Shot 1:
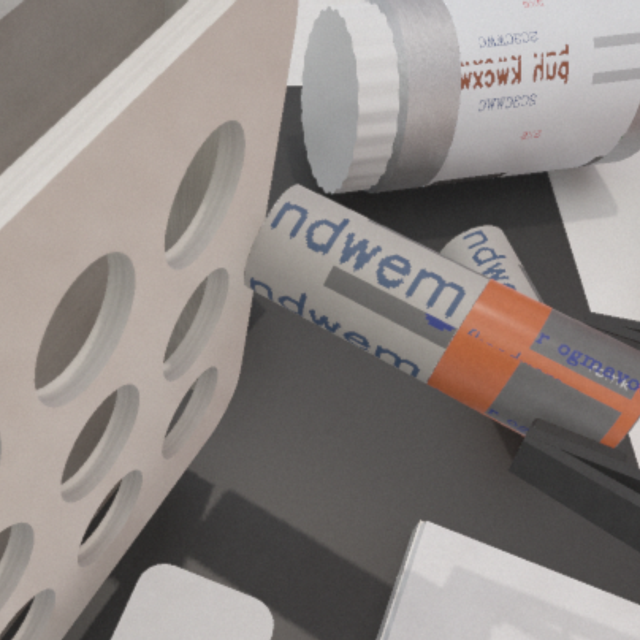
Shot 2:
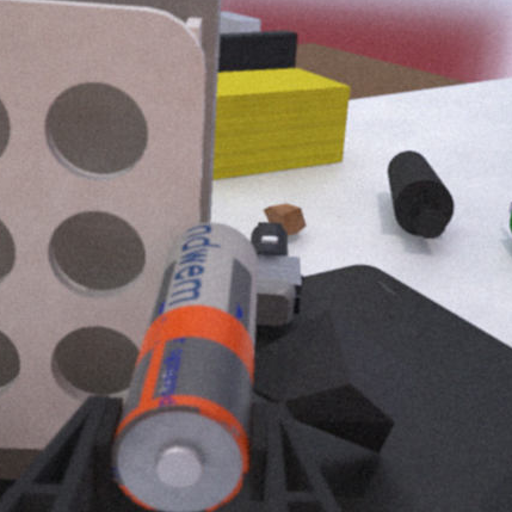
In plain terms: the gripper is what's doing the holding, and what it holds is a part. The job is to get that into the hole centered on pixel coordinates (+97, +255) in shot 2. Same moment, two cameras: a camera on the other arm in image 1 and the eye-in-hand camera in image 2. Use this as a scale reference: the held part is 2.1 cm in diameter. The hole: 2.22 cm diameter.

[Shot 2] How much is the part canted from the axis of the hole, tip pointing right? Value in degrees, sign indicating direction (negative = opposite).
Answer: 1
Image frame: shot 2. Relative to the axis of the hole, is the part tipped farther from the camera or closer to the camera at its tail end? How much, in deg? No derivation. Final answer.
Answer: 1 degree farther
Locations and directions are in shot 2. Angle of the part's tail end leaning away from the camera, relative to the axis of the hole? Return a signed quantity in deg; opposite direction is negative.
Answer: 1
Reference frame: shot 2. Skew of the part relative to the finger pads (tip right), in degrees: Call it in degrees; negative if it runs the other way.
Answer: 2
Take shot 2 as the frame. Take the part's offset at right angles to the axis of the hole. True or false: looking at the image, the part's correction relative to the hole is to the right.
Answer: False
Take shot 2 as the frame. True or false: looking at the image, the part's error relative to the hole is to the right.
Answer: True
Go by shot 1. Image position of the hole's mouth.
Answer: (196, 326)
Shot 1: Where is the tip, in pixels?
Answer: (271, 236)
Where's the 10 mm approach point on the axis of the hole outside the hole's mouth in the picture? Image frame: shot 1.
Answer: (245, 350)
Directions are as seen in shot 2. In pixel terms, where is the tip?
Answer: (212, 263)
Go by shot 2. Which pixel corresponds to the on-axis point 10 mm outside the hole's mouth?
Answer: (89, 274)
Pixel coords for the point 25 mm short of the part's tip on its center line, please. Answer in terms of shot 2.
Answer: (203, 317)
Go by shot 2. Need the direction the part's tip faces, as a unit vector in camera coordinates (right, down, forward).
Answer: [-0.03, -0.37, 0.93]
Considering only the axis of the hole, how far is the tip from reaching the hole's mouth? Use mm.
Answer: 0.5 mm
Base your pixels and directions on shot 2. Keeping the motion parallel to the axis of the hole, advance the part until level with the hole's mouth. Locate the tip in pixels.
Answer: (212, 262)
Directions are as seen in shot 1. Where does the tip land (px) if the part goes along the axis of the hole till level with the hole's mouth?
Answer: (269, 235)
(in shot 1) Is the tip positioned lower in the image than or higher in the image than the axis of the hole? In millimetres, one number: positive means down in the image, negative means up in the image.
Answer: -20.3
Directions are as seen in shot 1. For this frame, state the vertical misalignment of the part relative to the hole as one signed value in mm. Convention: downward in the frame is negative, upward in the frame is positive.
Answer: +20.3 mm
